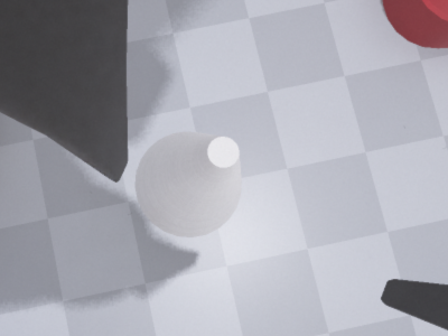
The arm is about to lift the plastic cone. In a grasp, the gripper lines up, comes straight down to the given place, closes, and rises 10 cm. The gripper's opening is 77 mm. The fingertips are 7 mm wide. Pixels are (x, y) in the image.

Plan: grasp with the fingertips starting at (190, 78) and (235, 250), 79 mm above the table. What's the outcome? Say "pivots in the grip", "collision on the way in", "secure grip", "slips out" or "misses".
secure grip
